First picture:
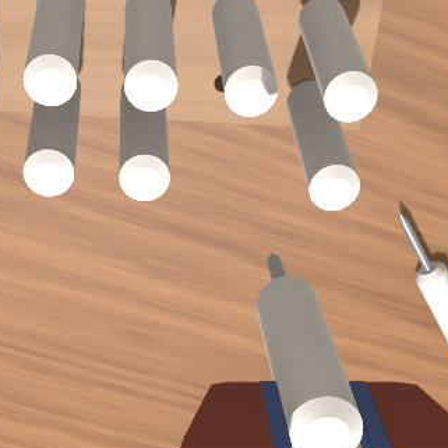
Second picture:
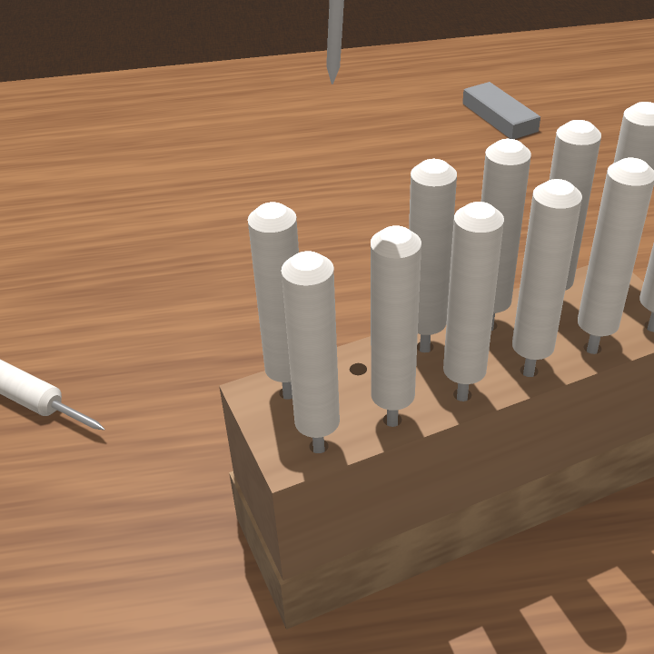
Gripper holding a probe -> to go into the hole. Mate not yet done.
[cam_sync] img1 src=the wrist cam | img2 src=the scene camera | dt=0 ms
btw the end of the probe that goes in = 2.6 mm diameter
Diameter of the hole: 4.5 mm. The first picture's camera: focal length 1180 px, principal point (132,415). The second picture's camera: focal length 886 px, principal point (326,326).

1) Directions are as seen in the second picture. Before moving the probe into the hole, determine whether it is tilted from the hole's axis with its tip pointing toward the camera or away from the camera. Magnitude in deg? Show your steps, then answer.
If it were straight, the probe would be seen about 64° from end-on
It's seen about 55° from end-on
Its rear end leans 64 - 55 = 9° toward the camera, so its tip points away from the camera
=> away, 9 deg
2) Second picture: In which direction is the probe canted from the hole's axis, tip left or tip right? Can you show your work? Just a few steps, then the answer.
Tip at (332,83)
10 mm back along its center line: (334,37)
If it were straight, that would be at (330,33)
The difference has a component of 4.1 px right
At about 5.38 px/mm, that's 4.1 / 5.38 = 0.8 mm
Its rear end leans asin(0.8 / 10) = 5° that way, so its tip points left
=> left
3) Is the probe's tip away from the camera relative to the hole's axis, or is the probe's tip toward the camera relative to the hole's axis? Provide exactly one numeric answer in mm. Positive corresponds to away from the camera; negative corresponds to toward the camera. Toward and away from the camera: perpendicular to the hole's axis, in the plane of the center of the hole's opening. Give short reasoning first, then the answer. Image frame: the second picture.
The second picture: tip at (332,83), hole at (358,369)
The first picture: tip at (271,253), hole at (223,83)
Let g be the gap along the axis, d the offset away from the second picture's camera, and s the offset to the right in the second picture
s ≈ -4.1 mm
In the second picture it looks 55.4 mm out along the axis: 0.72 g + 0.7 d + 0.01 s = 55.4
In the first picture it looks 3.6 mm across the axis (right is positive): -0.62 d - 0.78 s = 3.6
Solving: g = 77.6 mm, d = -0.6 mm
=> -0.6
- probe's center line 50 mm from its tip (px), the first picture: (307,373)
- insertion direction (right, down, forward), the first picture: [0.00, -0.61, 0.79]
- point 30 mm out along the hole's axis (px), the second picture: (356,275)
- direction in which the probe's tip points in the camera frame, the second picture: [-0.04, 0.64, 0.77]
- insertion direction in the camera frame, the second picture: [0.04, 0.75, 0.66]
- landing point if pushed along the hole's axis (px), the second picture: (342,371)
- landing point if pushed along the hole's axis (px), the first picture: (240,88)
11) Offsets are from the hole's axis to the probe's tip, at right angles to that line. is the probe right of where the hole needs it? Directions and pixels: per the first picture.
yes
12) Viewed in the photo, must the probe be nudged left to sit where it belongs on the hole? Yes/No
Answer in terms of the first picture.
Yes
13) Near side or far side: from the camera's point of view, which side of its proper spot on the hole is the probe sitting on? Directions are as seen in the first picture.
Far side
